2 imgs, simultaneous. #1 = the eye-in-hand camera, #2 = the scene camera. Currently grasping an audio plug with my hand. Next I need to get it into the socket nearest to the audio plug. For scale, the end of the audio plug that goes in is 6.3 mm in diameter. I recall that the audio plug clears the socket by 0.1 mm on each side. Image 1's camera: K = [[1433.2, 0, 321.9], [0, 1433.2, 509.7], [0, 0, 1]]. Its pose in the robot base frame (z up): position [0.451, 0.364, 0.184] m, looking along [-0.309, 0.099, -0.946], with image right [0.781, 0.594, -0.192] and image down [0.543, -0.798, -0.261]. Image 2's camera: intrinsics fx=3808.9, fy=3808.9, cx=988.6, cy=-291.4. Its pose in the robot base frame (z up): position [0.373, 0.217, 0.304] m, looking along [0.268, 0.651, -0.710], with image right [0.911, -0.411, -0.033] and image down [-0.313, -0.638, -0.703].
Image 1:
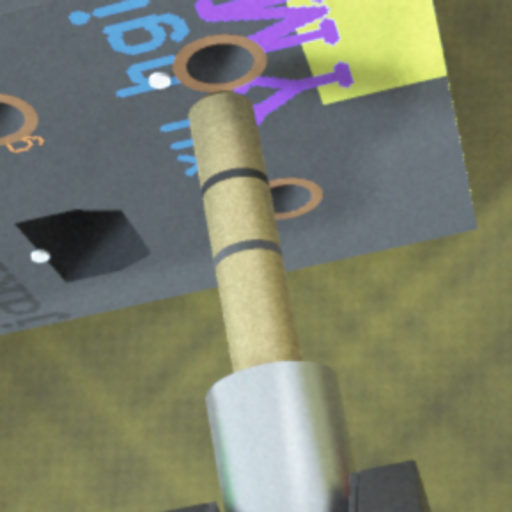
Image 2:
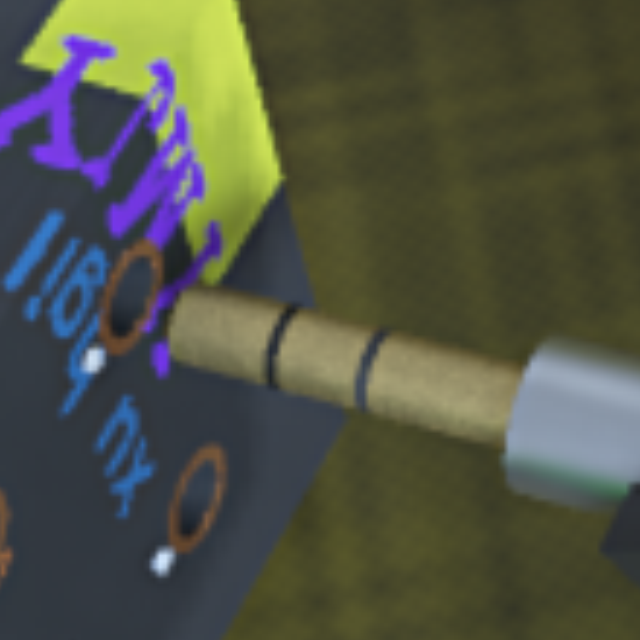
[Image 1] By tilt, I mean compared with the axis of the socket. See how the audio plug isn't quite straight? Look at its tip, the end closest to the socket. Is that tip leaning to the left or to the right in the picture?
Left
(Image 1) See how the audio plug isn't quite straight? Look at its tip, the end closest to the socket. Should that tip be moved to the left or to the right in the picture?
Right
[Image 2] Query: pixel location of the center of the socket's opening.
[131, 296]
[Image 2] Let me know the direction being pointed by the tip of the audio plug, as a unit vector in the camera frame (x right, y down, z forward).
[-0.95, -0.20, 0.24]
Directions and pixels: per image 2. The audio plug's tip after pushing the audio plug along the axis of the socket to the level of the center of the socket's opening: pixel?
[127, 302]
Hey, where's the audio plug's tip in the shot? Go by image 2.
[177, 317]
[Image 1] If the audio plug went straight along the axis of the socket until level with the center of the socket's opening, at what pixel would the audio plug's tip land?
[214, 65]
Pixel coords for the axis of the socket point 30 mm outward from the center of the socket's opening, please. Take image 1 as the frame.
[260, 346]
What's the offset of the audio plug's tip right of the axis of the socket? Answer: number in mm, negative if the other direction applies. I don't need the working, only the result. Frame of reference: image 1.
-1
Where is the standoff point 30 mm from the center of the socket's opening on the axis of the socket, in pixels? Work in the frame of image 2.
[482, 402]
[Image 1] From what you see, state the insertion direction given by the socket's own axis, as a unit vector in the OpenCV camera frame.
[-0.14, -0.95, 0.29]
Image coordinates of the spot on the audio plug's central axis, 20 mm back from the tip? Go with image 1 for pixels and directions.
[254, 290]
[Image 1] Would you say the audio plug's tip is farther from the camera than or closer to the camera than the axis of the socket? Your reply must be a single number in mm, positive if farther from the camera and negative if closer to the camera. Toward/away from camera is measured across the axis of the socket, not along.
0
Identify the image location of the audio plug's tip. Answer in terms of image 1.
[220, 104]
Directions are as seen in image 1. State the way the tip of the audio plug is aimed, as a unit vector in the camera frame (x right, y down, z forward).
[-0.18, -0.94, 0.29]
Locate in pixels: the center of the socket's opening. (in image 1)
[220, 63]
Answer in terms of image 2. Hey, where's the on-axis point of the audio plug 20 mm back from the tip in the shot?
[415, 380]
